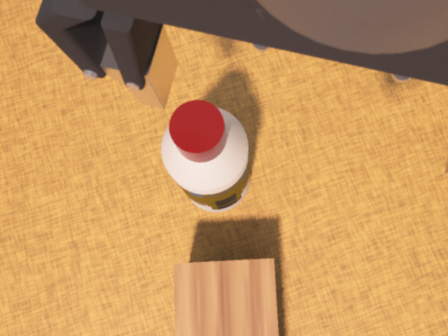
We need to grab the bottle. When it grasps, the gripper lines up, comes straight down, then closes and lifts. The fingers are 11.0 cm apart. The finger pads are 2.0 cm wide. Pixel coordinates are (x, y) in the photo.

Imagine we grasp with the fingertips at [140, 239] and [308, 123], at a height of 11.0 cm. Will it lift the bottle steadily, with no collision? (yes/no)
no
